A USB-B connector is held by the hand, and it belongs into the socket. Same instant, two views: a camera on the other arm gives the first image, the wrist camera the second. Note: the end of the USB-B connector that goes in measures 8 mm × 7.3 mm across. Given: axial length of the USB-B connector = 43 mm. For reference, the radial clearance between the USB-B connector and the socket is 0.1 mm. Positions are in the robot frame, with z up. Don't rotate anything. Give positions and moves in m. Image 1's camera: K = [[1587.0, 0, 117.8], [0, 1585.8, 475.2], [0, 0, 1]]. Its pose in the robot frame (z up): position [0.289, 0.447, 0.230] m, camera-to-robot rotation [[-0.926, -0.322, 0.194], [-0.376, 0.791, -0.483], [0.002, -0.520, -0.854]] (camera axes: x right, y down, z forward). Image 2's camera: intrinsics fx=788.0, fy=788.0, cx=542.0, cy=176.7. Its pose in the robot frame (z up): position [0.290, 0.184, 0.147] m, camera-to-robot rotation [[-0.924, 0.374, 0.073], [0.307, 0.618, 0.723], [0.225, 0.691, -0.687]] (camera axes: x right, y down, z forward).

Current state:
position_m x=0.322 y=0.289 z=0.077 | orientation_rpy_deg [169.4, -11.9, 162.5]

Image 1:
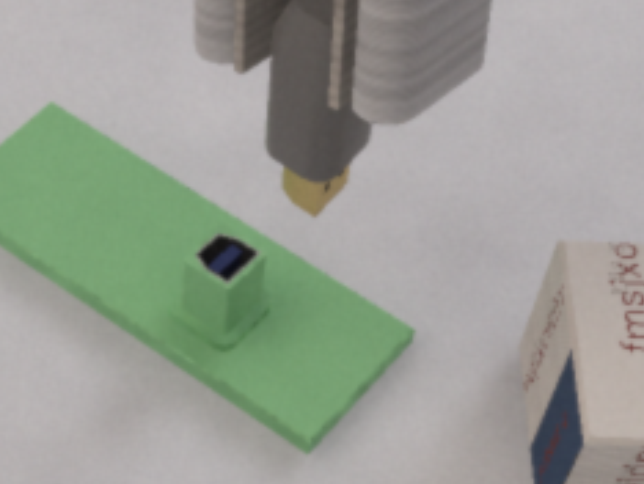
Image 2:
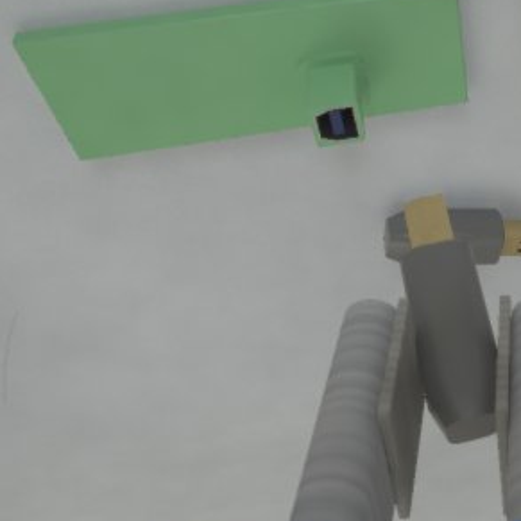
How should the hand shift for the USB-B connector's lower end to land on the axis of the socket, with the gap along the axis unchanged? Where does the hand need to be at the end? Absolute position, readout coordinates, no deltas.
x=0.336 y=0.284 z=0.077
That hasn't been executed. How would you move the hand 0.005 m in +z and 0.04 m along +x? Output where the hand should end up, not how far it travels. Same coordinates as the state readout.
x=0.362 y=0.289 z=0.082
